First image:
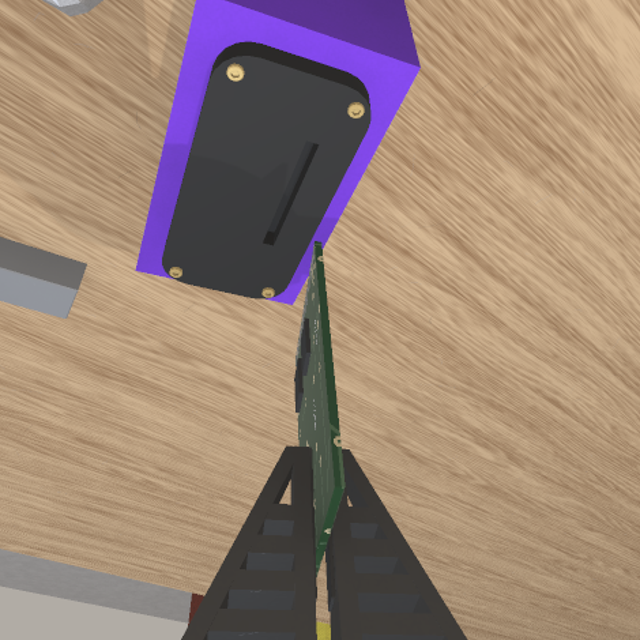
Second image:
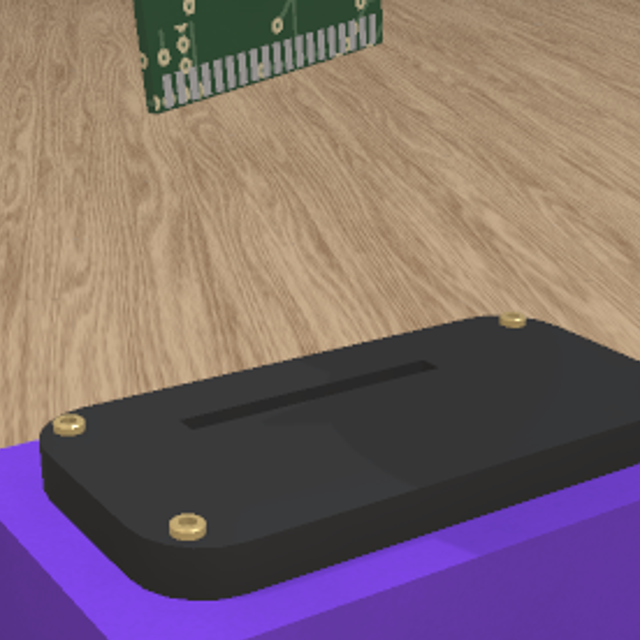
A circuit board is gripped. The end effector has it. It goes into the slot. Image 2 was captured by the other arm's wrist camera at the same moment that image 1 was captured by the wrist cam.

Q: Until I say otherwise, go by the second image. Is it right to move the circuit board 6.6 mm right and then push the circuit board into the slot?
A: No. Swing the circuit board's rear end 5.5 degrees right and 2.6 degrees farther from the camera, pivoting on its leading end. Twist it 12.6 degrees clockwise, as seen from its rear end. Then make that move, and slide it straight in.
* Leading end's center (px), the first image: (307, 303)
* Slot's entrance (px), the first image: (288, 197)
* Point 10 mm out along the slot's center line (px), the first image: (287, 221)
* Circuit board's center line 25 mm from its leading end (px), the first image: (312, 390)
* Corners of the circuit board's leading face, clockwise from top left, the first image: (314, 241), (321, 241), (301, 356), (295, 356)
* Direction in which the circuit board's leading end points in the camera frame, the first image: [-0.06, -0.65, 0.76]
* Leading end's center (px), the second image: (273, 76)
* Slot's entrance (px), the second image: (315, 392)
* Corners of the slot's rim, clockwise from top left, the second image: (179, 420), (423, 359), (439, 367), (192, 430)
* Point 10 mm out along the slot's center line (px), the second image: (318, 325)
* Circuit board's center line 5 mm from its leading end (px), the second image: (270, 33)
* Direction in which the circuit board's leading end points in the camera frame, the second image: [0.08, 0.83, 0.55]
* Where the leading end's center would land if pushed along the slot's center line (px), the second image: (268, 389)
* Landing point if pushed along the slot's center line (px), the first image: (308, 188)
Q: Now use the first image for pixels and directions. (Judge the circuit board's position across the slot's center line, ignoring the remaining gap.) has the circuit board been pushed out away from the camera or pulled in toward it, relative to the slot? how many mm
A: pulled in toward the camera, 3.6 mm
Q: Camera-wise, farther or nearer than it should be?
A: Nearer
